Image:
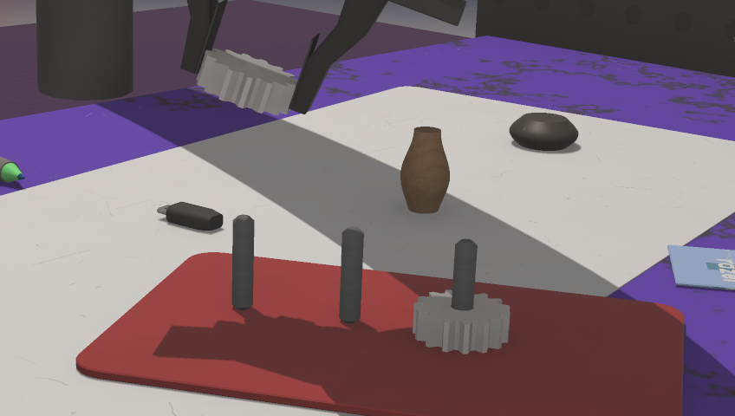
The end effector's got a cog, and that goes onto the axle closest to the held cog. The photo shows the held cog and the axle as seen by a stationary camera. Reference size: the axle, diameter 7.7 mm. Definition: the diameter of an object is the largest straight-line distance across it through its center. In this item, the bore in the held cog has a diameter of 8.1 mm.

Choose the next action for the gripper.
Tilt the cog's tail end 17° to the left and 2° further from the camera, pivoting on its leading end. Shift the cog 1 mm to the right and 3 mm further from the camera. Then guide it straight on.
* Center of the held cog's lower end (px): [243, 95]
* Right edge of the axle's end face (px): [249, 216]
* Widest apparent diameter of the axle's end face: 12 px
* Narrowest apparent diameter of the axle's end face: 4 px
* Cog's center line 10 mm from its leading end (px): [252, 68]
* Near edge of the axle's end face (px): [243, 218]
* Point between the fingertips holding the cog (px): [246, 87]
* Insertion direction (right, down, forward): [-0.04, 0.96, 0.29]
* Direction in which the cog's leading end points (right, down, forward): [-0.33, 0.90, 0.28]

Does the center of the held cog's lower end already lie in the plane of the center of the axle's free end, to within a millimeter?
No
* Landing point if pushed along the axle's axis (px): [241, 219]
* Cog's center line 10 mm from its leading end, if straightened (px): [243, 67]
